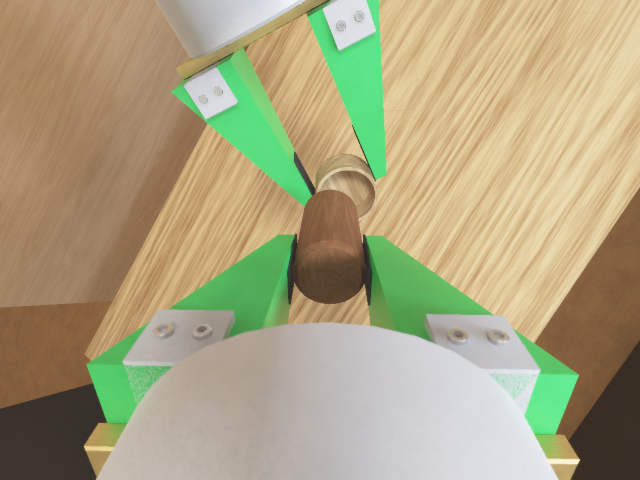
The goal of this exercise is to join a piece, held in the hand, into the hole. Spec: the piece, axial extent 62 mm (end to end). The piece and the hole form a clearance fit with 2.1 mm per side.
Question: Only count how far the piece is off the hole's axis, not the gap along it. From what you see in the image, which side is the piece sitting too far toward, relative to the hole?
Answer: The left
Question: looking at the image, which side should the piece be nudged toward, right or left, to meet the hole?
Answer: right
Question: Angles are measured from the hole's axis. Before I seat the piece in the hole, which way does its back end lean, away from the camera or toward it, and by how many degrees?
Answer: Toward the camera, by 6 degrees.
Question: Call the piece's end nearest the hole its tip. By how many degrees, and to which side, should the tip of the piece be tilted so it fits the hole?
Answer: 2° to the left
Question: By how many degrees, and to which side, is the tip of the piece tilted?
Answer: 2° to the right
